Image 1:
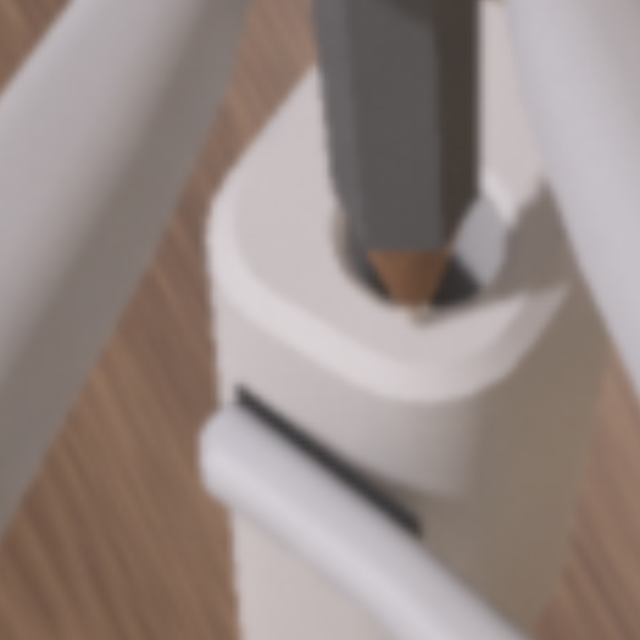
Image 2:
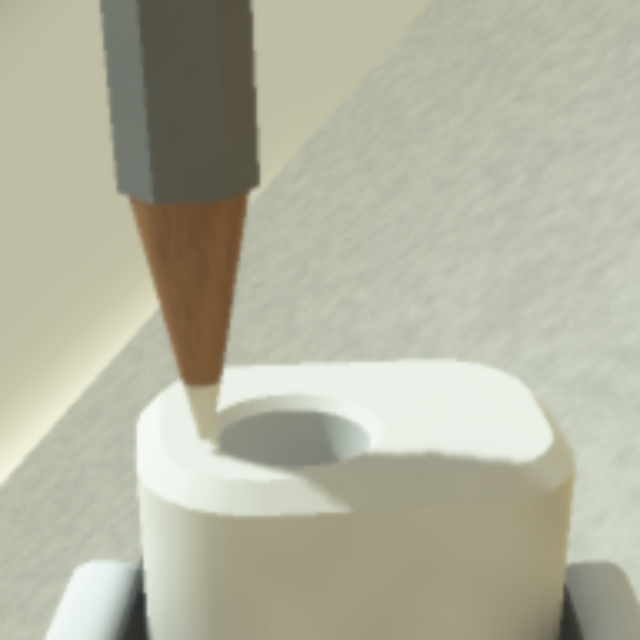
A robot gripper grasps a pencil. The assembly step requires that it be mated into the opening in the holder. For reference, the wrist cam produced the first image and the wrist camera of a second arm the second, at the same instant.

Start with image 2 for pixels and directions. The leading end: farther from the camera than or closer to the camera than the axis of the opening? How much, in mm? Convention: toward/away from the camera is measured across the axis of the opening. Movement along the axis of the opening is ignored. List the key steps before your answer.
Image 2: leading end at (205, 438), opening at (294, 428)
Image 1: leading end at (413, 320), opening at (425, 230)
Let g be the gap along the axis, d the offset away from image 2's camera, and s the offset to the right in image 2
s ≈ -6.5 mm
In image 2 it looks -0.7 mm out along the axis: 0.92 g + 0.4 d + 0.01 s = -0.7
In image 1 it looks -0.4 mm across the axis (right is positive): -0.85 d + 0.53 s = -0.4
Solving: g = 0.9 mm, d = -3.6 mm
Final answer: closer, 3.6 mm

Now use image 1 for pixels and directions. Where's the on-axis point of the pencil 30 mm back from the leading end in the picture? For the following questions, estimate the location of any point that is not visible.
(400, 86)

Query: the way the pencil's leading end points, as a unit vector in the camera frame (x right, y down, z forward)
[0.05, 0.58, 0.81]

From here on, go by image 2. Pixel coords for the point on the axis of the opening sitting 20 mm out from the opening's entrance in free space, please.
(292, 155)

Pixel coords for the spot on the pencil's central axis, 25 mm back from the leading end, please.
(181, 71)

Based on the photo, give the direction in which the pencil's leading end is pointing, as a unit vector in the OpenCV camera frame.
[0.02, 0.88, 0.48]

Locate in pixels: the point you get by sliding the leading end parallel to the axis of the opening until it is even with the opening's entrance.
(206, 450)

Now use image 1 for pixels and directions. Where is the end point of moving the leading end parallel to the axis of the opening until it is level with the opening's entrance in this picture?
(413, 326)

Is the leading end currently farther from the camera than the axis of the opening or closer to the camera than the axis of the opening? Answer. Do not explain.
closer

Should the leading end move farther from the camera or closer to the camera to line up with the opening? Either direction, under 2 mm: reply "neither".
farther
